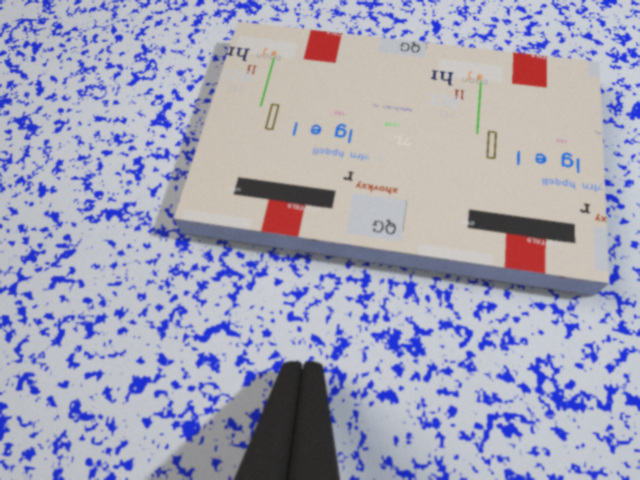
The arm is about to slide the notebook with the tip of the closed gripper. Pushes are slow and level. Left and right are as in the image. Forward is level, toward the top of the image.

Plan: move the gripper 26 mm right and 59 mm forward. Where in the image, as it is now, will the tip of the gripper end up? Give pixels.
(384, 185)

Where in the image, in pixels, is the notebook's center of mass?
(397, 145)

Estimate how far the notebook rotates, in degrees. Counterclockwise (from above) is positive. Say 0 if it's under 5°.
0
